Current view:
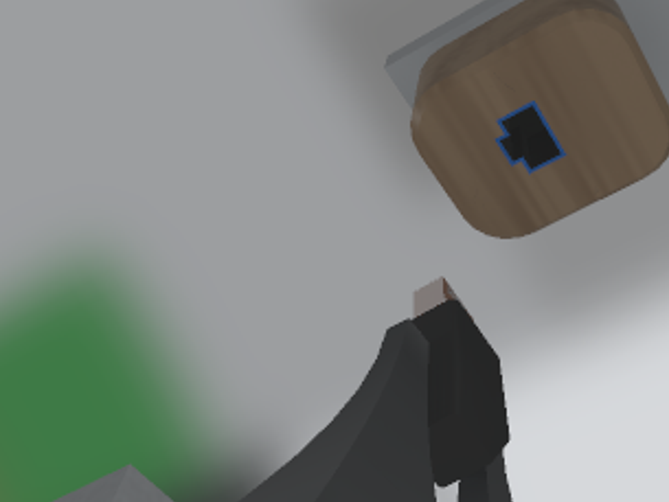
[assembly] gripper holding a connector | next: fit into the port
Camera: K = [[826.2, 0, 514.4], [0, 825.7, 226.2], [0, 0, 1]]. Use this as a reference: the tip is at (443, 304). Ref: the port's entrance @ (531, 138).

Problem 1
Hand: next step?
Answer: Swing the connector's tail end 3 degrees left and 6 degrees farther from the camera, pivoting on its tip. Shift the connector 17.7 mm right and 30.0 mm closer to the camera. Then slide it straight in.
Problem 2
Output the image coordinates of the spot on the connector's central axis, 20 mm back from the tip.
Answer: (445, 362)
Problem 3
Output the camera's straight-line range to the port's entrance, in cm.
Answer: 16.2 cm
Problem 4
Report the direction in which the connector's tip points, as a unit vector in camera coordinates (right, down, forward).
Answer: [-0.09, -0.42, 0.90]
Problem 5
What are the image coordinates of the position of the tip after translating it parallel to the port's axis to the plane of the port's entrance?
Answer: (446, 267)
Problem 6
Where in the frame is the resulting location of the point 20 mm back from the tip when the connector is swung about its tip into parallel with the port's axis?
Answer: (439, 371)
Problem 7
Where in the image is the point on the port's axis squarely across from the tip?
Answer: (535, 168)
